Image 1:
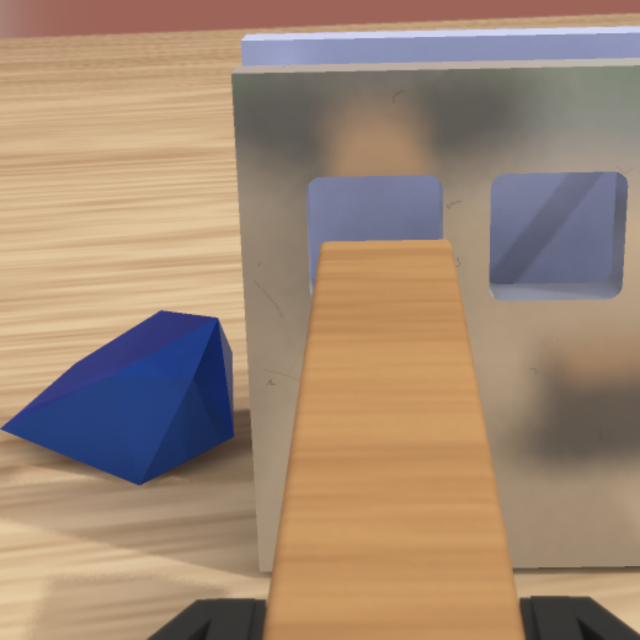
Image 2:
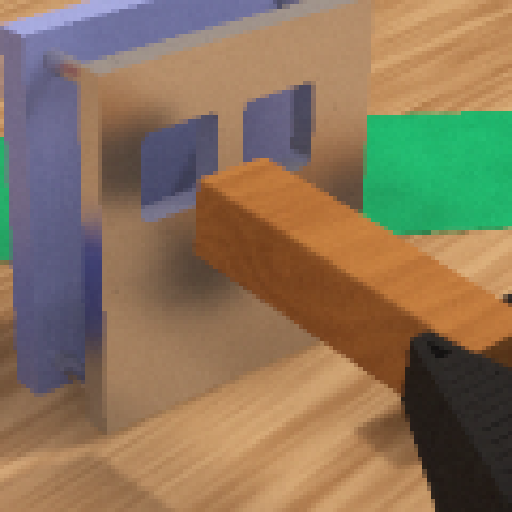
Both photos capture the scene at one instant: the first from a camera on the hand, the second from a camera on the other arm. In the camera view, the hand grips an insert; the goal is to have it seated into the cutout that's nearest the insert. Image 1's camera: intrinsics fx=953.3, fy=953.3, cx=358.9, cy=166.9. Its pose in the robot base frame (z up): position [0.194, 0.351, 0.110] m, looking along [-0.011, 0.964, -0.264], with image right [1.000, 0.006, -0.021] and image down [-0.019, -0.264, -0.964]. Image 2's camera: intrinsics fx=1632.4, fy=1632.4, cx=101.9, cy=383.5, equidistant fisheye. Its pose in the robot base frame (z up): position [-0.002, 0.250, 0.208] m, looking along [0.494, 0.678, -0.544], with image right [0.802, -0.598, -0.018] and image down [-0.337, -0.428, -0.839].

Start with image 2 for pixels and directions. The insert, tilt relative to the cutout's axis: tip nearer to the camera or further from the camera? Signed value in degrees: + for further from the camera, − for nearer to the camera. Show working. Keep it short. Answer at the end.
Tip at [230, 206]
50 mm back along its center line: [401, 316]
If it were straight, that would be at [405, 302]
The difference has a component of 3.1 px further from the camera
At about 3.1 px/mm, that's 3.1 / 3.1 = 1.0 mm
Its rear end leans asin(1.0 / 50) = 1° that way, so its tip points nearer to the camera
Answer: -1
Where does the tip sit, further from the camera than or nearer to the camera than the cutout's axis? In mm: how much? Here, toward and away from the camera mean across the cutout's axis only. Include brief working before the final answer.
Image 2: tip at [230, 206], cutout at [180, 167]
Image 1: tip at [386, 300], cutout at [375, 240]
Let g be the gap along the axis, d the offset away from image 2's camera, and s the offset downward in image 2
s ≈ 2.0 mm
In image 2 it looks 12.8 mm out along the axis: 0.71 g + 0.7 d = 12.8
In image 1 it looks 1.3 mm across the axis (right is positive): 0.79 d - 0.61 s = 1.3
Solving: g = 14.9 mm, d = 3.2 mm
Answer: 3.2 mm further
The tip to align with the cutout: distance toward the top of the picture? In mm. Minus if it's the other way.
2.0
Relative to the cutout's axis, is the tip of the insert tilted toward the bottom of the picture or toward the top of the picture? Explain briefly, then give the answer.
Tip at [230, 206]
50 mm back along its center line: [401, 316]
If it were straight, that would be at [405, 302]
The difference has a component of 13.5 px toward the bottom of the picture
At about 5.38 px/mm, that's 13.5 / 5.38 = 2.5 mm
Its rear end leans asin(2.5 / 50) = 3° that way, so its tip points toward the top of the picture
Answer: Up
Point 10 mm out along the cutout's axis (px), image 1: [376, 264]
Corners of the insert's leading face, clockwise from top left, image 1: [319, 241], [452, 239], [451, 357], [324, 359]
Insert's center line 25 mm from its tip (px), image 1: [388, 398]
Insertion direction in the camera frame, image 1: [0.01, -0.26, 0.96]
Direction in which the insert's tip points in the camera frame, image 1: [0.02, -0.31, 0.95]
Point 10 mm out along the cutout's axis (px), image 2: [211, 184]
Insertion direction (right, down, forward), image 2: [-0.60, -0.43, 0.68]
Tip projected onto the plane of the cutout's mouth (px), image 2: [185, 181]
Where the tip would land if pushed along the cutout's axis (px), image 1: [384, 262]
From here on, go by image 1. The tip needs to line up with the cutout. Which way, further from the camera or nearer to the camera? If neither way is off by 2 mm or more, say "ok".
Nearer
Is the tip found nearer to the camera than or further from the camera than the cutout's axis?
Further
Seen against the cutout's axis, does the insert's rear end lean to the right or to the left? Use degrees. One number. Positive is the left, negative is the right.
1
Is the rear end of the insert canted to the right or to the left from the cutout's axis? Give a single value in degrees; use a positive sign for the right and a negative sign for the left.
-1
